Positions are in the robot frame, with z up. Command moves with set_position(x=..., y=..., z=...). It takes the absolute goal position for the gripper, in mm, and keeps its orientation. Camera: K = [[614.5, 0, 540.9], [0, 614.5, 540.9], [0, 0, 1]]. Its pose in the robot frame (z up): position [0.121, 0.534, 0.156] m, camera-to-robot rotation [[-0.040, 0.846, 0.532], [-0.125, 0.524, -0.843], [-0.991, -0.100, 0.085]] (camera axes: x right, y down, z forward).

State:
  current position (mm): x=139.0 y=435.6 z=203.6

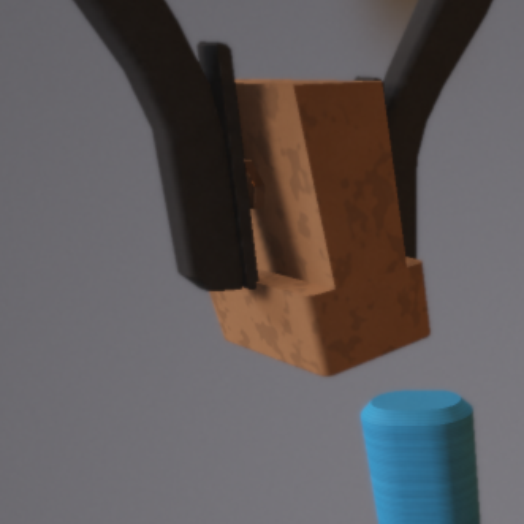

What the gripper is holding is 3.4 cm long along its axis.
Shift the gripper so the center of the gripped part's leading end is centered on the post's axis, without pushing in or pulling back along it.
set_position(x=138.4, y=433.9, z=190.4)
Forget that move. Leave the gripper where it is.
set_position(x=139.0, y=435.6, z=203.6)
